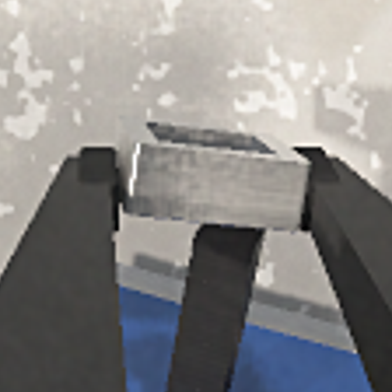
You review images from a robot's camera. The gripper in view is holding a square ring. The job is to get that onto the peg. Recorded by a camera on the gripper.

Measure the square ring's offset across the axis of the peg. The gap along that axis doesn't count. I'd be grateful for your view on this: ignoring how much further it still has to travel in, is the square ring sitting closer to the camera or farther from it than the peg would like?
closer
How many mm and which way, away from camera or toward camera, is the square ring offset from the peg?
2.4 mm toward the camera.
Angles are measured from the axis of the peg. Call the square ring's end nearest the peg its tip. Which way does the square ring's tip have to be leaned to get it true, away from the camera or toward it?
Away
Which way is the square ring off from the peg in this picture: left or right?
left
